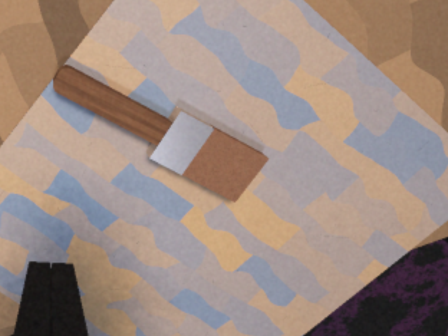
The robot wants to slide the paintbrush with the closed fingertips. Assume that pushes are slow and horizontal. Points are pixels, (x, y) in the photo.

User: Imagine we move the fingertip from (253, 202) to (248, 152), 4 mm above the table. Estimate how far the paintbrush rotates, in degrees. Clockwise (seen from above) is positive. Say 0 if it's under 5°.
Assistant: -13
